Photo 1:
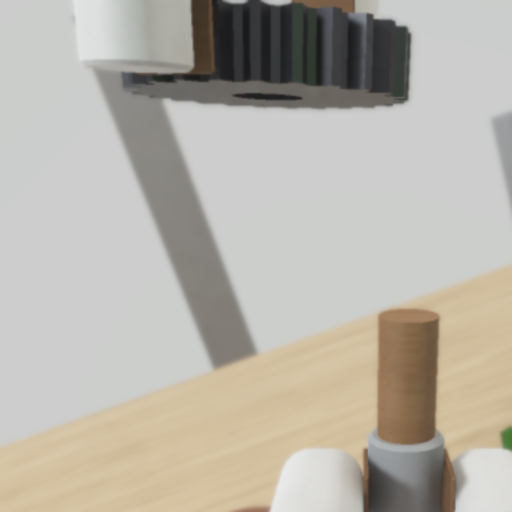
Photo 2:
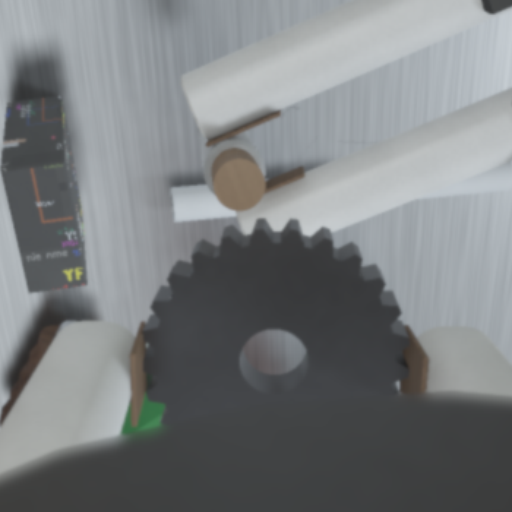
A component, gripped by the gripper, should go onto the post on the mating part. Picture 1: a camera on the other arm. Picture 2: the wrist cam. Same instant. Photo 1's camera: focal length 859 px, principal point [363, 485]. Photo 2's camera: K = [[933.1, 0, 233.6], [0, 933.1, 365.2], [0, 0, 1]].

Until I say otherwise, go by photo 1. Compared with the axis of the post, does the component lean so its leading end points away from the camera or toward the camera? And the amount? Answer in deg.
Toward, 5 degrees
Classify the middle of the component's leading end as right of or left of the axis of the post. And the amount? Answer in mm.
Left, 17.6 mm
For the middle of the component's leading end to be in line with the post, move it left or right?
Right
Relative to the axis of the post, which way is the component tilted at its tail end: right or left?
Right
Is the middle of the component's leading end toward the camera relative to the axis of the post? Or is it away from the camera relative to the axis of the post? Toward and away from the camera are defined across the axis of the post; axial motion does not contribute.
Away
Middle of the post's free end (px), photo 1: [408, 315]
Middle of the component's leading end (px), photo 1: [267, 96]
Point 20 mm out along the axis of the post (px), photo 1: [412, 152]
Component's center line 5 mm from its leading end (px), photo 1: [267, 51]
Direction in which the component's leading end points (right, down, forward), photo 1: [-0.03, 0.94, 0.33]
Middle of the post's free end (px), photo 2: [239, 185]
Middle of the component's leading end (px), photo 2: [274, 344]
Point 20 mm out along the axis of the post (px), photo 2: [246, 206]
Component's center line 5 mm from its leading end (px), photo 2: [274, 356]
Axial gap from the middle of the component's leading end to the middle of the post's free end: 26.2 mm
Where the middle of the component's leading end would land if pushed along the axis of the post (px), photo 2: [260, 295]
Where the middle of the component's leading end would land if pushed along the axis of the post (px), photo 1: [276, 309]
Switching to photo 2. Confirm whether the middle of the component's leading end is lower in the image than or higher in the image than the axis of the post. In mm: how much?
Lower, 17.8 mm
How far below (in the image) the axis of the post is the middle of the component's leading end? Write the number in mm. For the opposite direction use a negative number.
+17.8
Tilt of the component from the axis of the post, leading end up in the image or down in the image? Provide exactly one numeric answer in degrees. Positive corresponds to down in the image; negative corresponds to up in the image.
0
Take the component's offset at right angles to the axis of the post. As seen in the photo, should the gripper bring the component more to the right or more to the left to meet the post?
It should bring it more to the left.
